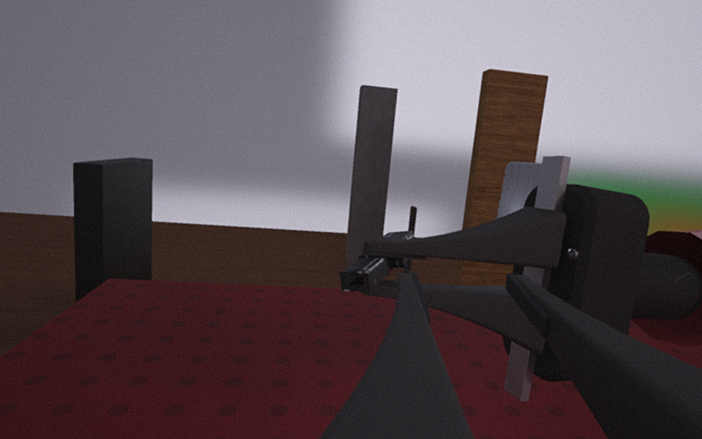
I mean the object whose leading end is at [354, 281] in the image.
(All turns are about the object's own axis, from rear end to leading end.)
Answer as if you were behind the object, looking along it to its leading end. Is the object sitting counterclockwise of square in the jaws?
No
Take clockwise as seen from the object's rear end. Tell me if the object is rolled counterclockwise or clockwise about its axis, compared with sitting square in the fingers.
Clockwise
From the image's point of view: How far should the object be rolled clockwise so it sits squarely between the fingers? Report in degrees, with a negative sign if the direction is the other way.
14
